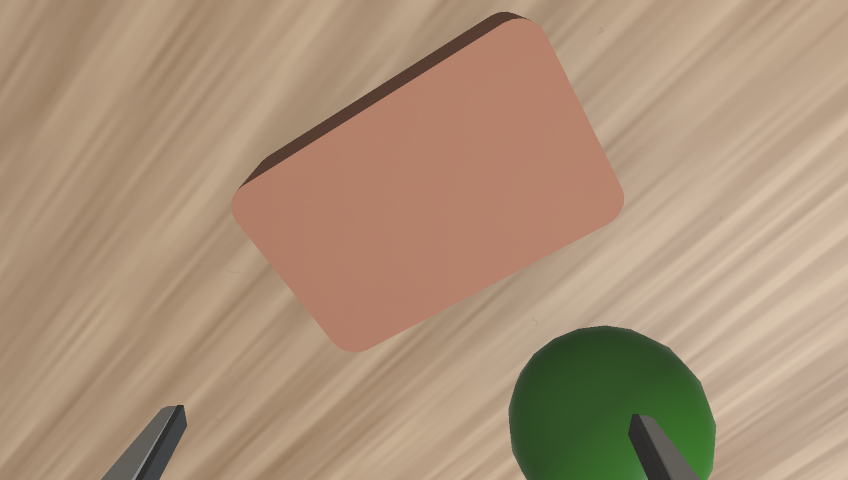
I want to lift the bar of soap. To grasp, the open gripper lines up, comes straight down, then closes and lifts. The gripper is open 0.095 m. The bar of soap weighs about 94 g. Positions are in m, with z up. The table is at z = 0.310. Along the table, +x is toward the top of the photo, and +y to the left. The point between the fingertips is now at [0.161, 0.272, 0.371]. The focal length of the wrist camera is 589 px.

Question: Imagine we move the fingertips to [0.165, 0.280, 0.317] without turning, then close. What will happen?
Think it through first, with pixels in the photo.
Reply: Open fingertips: [224, 277] and [546, 285]
Their height above the table: 0.007 m
Way in: clear.
The fingers overlap it by 0.018 m from their tips.
They meet a corner or a slope.
That's too steep for friction to hold.
Answer: It slips out as the fingers close.

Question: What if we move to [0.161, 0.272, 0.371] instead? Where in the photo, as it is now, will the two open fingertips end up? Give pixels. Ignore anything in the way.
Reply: [185, 413] and [629, 422]
